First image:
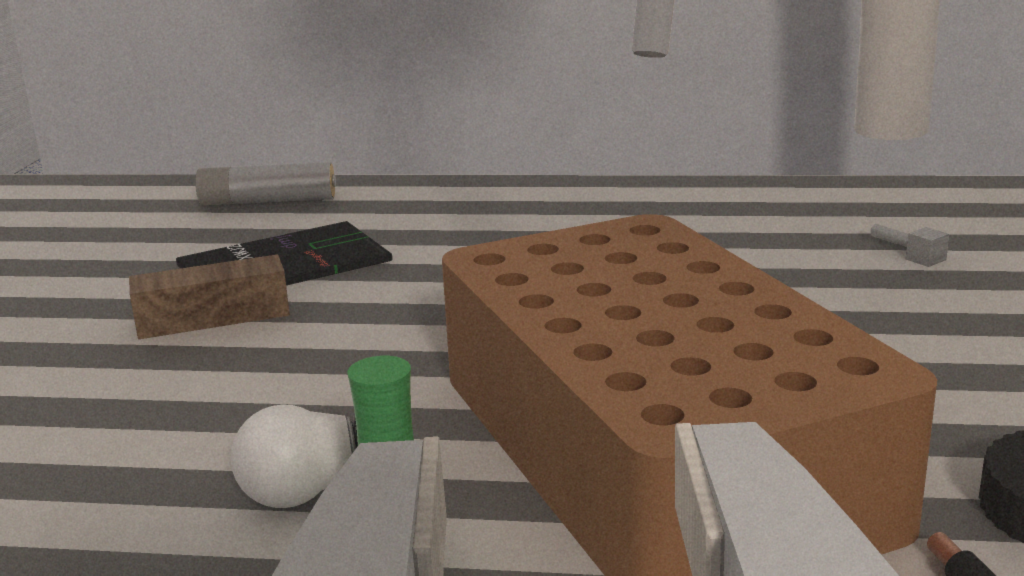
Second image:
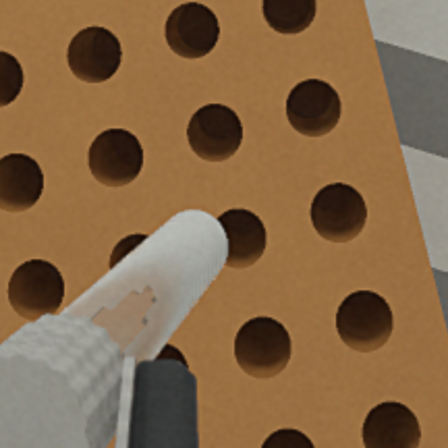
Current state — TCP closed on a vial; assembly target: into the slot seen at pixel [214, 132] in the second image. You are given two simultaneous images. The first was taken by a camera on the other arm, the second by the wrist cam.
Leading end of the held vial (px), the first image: (649, 54)
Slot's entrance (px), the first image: (655, 338)
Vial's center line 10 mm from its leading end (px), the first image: (654, 13)
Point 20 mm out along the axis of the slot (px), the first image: (656, 269)
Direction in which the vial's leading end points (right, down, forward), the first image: [-0.06, 0.92, 0.39]
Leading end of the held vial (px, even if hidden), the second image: (193, 246)
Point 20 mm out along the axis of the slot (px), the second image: (210, 144)
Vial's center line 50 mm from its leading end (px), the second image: (114, 331)
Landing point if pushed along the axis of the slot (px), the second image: (215, 173)
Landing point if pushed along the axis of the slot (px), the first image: (647, 327)
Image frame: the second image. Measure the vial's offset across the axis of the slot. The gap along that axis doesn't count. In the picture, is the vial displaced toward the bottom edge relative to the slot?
Yes
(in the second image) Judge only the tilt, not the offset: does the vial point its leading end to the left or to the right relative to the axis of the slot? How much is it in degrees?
Right, 6°
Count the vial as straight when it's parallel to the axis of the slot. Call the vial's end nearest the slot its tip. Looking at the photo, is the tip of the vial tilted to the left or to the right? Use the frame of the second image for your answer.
To the right.
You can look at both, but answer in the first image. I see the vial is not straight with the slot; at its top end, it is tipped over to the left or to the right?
It is tipped to the right.
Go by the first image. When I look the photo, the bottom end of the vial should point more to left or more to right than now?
right
